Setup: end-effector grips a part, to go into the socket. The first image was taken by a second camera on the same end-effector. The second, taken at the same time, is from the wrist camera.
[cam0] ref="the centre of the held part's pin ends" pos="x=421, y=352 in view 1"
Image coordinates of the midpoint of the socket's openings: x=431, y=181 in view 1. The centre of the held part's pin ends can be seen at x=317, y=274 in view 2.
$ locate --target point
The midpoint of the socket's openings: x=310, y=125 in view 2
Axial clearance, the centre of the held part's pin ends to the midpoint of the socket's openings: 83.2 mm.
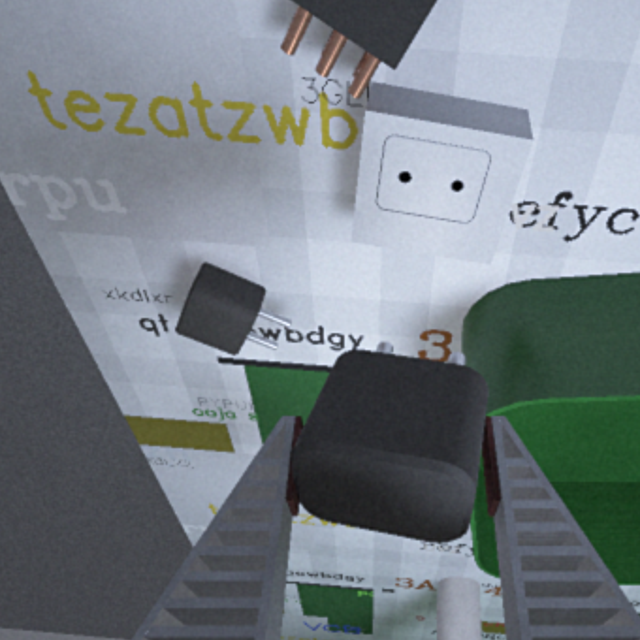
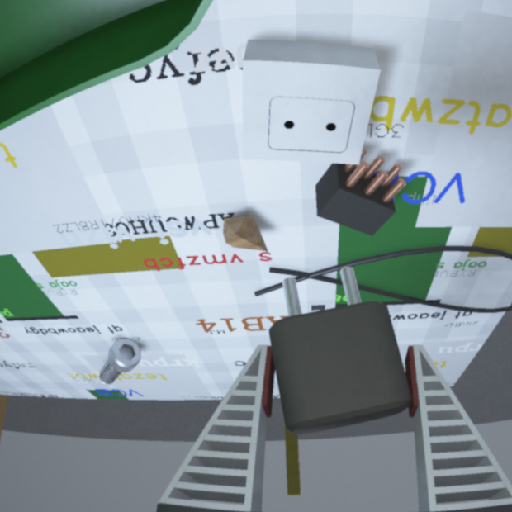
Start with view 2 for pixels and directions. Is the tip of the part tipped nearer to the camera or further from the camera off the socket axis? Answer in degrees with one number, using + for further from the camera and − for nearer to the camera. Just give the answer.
-10
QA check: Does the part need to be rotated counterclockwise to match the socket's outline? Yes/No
No
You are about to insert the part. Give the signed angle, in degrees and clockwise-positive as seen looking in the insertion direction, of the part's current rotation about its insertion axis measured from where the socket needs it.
-8°
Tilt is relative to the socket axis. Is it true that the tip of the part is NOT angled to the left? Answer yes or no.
no
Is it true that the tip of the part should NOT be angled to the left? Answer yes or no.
yes
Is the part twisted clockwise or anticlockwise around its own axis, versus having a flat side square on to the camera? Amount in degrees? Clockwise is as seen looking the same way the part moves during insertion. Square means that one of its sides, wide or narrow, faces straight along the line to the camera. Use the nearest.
Clockwise, 4 degrees
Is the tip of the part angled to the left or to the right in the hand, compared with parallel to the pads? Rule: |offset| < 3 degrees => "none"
Left
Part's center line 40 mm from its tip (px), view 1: x=388, y=467
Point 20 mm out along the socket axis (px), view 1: x=429, y=213
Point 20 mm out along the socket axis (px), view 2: x=311, y=152
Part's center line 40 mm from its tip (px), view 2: x=343, y=395
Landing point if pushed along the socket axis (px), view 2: x=310, y=125
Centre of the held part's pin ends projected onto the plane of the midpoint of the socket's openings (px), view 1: x=431, y=181
